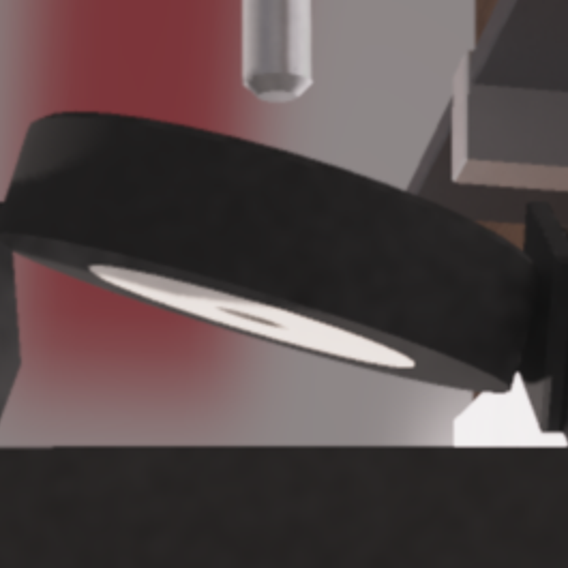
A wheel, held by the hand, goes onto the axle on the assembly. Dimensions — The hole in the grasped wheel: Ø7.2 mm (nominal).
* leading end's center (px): x=285, y=204
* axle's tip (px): x=277, y=96
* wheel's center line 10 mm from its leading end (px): x=254, y=309
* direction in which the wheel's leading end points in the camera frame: [0.28, -0.95, 0.12]
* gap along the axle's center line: 11 mm
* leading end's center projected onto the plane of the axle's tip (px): x=285, y=90
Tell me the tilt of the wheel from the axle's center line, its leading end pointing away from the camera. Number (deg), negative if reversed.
-1.0
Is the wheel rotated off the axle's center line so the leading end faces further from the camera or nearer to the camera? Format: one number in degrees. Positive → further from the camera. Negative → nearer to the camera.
-1.0
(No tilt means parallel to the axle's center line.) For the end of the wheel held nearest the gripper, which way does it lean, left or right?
left
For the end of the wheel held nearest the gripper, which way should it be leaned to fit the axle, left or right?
right
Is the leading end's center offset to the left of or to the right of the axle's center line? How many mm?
1 mm right
